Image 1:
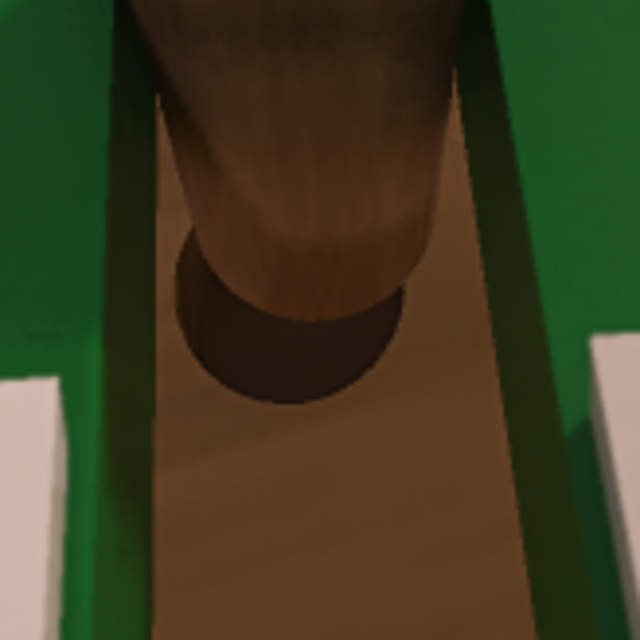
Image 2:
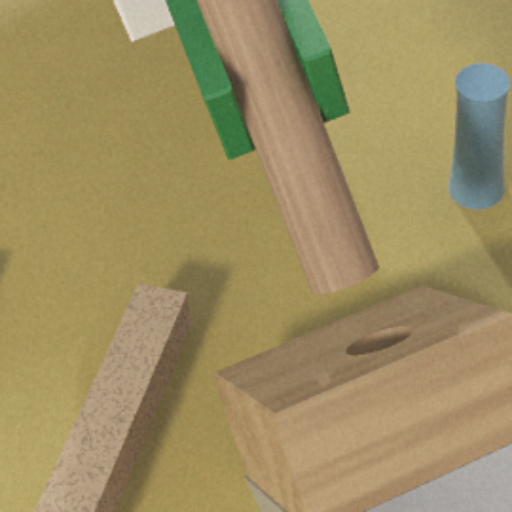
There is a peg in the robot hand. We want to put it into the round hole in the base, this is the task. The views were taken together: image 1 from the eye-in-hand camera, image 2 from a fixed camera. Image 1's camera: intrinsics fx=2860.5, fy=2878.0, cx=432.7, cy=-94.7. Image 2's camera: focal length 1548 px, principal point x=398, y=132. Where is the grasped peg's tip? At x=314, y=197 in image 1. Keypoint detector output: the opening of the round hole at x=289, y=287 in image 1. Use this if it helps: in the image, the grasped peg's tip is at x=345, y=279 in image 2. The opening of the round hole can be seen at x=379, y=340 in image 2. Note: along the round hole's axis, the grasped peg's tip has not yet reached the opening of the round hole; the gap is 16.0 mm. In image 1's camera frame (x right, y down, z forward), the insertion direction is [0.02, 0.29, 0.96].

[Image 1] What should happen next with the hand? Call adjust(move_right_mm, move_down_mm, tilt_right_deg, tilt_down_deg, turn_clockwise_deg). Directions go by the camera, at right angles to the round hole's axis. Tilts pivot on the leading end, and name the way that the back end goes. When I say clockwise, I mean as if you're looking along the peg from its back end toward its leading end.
adjust(-2.7, 2.9, -3, 0, 0)
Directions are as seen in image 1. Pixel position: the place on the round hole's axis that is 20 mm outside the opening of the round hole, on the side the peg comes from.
x=265, y=231
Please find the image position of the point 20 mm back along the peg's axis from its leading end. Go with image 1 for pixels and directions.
x=309, y=123
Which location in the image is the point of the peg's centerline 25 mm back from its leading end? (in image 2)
x=303, y=171
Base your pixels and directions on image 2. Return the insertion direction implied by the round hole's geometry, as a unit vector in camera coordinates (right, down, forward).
[0.30, 0.94, 0.14]
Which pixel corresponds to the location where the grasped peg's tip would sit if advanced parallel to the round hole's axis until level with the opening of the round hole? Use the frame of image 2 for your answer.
x=368, y=347
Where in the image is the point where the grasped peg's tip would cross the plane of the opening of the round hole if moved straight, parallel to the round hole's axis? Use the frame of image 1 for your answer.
x=329, y=244
